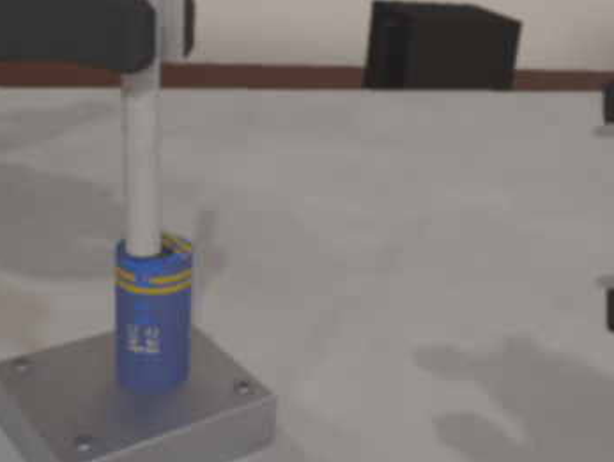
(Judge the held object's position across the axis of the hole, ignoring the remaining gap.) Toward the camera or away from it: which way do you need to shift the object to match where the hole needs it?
Away
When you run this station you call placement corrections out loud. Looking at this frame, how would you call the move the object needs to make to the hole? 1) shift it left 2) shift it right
2
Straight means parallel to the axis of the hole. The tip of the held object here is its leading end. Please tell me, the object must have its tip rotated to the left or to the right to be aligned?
To the left.
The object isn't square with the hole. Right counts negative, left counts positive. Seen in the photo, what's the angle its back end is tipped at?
2°
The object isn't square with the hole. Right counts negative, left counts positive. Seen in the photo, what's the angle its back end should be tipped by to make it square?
-2°
